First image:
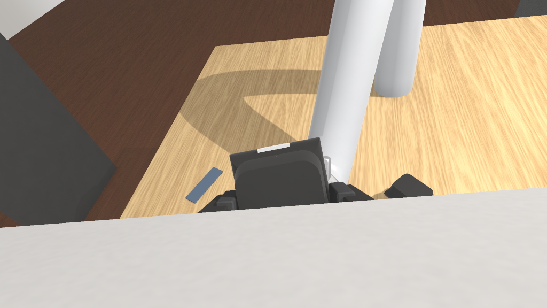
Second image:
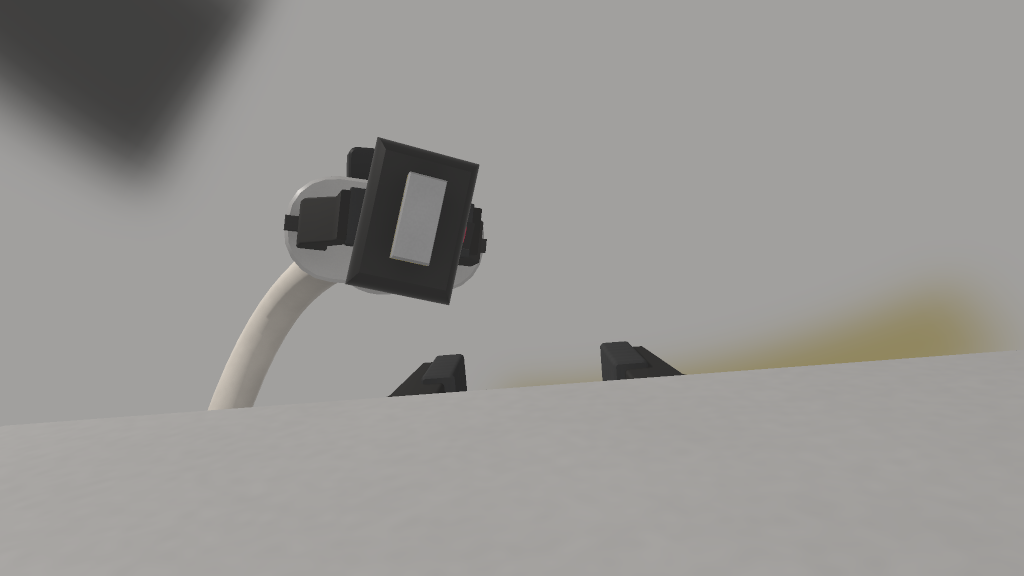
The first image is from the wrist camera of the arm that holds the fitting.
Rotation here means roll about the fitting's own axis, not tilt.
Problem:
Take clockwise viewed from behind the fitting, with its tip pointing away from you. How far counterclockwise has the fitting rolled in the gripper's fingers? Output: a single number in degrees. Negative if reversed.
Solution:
+6
